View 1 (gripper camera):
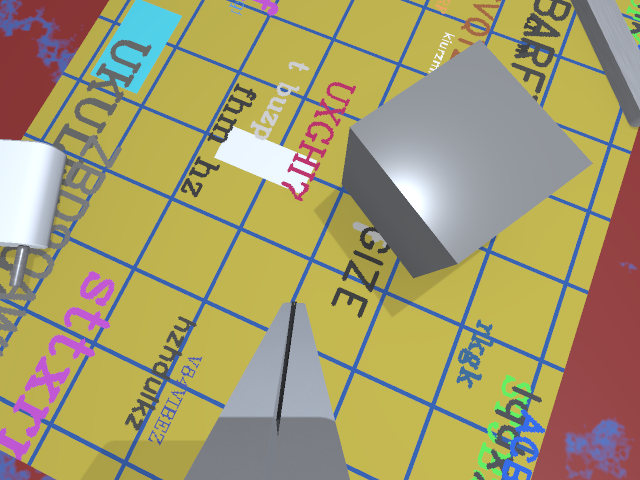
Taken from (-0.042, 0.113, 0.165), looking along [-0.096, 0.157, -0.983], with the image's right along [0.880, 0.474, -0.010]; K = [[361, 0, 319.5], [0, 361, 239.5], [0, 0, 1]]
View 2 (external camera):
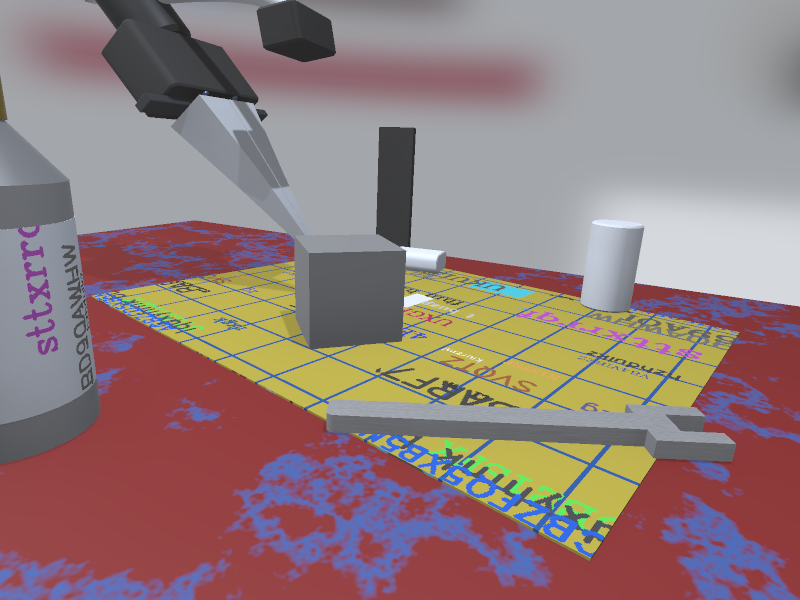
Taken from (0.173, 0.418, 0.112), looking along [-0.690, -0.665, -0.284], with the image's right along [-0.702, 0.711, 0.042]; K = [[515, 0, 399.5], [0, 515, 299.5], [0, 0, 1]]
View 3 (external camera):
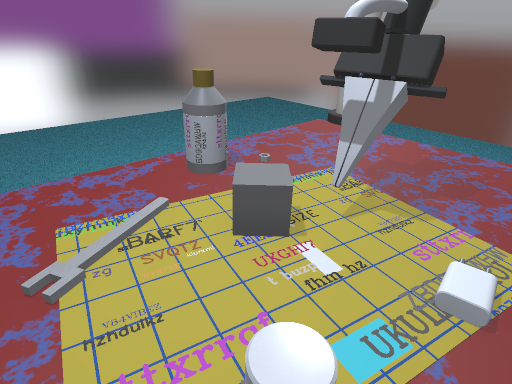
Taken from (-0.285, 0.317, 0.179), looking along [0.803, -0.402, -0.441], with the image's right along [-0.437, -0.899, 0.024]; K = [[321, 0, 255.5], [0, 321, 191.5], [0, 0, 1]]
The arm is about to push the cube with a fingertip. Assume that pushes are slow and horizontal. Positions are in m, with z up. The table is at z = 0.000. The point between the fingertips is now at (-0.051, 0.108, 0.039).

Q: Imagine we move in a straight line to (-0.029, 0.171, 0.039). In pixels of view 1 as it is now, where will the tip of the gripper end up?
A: (430, 182)

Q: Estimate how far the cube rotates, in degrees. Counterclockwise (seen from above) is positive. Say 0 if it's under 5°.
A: 0

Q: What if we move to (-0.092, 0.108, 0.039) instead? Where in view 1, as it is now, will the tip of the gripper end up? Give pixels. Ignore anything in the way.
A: (193, 252)

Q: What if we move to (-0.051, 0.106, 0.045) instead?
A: (291, 313)

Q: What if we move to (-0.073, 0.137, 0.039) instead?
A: (281, 206)

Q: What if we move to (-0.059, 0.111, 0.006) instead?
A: (289, 293)

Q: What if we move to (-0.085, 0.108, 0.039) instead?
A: (209, 261)

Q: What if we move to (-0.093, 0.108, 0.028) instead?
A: (201, 255)

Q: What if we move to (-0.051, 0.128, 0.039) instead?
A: (322, 257)
